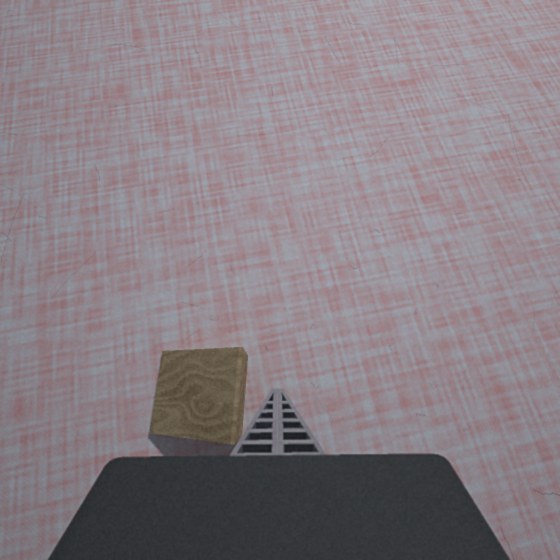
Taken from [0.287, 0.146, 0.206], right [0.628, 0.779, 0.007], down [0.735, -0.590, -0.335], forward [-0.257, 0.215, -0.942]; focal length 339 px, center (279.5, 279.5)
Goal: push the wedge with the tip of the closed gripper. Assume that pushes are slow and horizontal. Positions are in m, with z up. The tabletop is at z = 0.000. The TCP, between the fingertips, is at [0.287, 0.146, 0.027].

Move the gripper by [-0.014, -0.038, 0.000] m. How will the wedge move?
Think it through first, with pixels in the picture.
The push goes from [277, 401] to [198, 429].
In the picture, it goes mostly left.
The center of mass is at [209, 392]. Projected to the push's height, it's at [203, 392].
The push's line passes below the center of mass.
Pushing left, below the center of mass, turns it clockwise.
Answer: It slides, and turns clockwise by about 35° (seen from above).

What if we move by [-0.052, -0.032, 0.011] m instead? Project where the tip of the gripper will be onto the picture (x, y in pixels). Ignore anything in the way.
[159, 356]

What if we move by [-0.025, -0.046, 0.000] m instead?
[171, 422]
